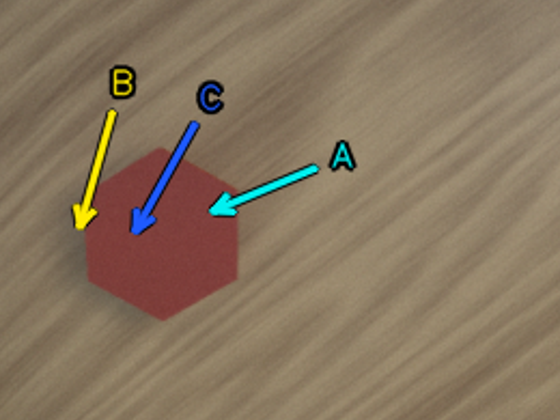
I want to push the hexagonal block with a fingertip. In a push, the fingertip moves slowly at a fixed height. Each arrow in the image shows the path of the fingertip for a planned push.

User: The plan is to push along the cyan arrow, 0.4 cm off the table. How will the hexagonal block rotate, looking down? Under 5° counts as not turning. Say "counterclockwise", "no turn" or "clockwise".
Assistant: no turn
